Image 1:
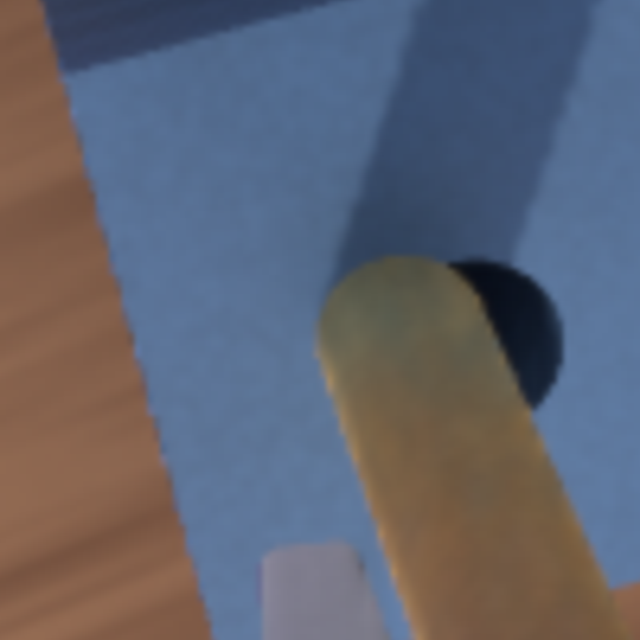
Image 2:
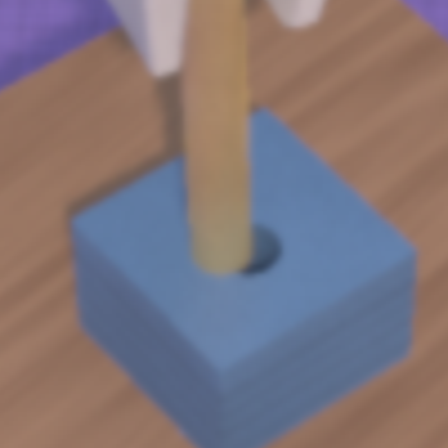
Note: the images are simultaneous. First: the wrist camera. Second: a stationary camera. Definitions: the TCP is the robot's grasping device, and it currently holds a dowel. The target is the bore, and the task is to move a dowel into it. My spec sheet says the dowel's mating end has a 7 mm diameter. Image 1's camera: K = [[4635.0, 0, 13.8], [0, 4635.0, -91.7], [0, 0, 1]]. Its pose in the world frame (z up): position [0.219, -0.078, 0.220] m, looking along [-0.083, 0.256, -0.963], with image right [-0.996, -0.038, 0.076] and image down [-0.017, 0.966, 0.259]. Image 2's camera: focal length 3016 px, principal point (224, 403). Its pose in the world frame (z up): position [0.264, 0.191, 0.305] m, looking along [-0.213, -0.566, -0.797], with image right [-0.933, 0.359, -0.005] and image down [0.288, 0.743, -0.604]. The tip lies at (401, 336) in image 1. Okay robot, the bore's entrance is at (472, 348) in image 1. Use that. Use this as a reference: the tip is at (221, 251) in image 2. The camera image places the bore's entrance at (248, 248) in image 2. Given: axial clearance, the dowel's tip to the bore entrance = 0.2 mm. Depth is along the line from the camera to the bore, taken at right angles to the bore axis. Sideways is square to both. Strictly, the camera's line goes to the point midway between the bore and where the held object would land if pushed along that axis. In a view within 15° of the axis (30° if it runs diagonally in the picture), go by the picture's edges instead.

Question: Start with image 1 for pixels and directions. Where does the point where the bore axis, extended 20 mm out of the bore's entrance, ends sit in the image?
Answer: (565, 540)

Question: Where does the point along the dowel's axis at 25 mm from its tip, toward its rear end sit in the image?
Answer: (496, 577)

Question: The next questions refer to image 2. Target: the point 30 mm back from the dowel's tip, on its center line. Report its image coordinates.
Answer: (213, 66)

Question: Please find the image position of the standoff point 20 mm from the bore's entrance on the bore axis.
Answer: (248, 128)

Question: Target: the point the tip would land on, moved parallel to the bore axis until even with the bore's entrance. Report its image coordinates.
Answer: (221, 252)

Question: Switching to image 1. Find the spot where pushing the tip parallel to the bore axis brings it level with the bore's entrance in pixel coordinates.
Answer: (400, 334)

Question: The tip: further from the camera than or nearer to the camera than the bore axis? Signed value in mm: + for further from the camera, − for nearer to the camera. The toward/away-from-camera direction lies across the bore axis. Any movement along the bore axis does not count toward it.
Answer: -2

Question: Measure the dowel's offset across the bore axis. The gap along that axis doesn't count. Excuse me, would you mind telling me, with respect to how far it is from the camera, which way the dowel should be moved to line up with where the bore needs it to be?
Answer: Farther from the camera

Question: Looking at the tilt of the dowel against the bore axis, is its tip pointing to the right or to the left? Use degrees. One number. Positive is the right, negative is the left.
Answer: 1

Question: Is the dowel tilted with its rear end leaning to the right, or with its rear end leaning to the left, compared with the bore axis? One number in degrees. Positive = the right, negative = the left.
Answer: -1
